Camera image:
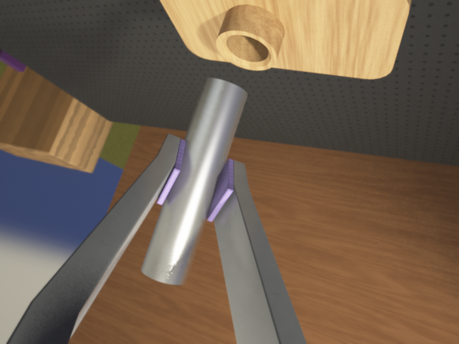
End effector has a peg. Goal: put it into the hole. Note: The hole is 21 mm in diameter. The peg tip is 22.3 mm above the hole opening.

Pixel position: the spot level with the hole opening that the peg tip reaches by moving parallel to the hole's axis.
[240, 45]
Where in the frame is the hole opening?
[246, 52]
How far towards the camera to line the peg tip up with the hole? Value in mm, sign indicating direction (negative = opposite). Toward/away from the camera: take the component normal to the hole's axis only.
-3.3
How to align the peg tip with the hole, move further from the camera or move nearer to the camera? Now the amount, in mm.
Further, 3.3 mm
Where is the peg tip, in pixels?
[225, 87]
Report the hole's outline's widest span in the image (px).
44 px
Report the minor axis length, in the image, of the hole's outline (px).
24 px
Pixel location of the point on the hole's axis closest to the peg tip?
[232, 93]
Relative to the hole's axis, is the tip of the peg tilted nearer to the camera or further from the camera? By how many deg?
Nearer, 12°
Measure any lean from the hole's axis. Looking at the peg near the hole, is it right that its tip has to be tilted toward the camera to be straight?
No
